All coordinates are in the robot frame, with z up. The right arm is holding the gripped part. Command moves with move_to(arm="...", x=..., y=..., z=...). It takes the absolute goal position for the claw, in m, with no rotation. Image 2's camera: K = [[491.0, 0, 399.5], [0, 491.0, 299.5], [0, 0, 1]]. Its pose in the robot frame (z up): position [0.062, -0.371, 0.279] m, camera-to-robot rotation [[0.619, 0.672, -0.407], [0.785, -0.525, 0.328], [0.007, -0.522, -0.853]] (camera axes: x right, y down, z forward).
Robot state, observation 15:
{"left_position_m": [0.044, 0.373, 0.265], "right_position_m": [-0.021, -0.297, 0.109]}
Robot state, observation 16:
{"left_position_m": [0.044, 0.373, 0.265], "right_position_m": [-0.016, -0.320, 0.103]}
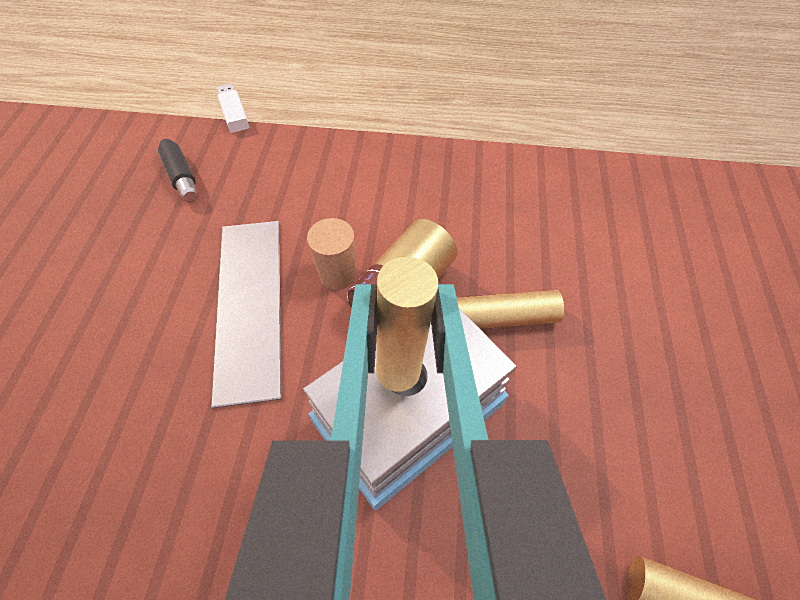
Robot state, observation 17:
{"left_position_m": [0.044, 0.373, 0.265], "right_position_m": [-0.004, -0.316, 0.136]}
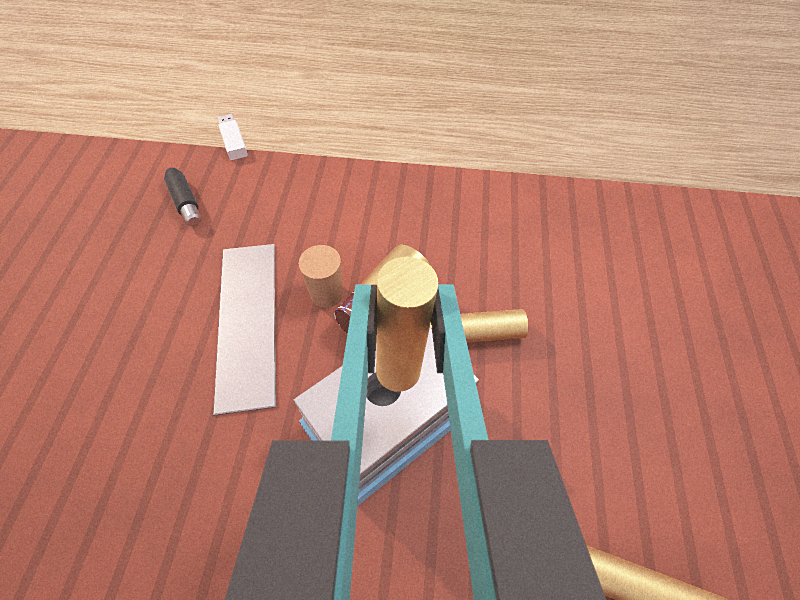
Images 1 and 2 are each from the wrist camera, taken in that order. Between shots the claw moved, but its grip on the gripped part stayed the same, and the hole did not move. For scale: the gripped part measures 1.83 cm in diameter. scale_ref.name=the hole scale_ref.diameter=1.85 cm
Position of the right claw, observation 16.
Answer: [-0.016, -0.320, 0.103]
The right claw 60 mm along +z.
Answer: move_to(arm="right", x=-0.004, y=-0.316, z=0.196)
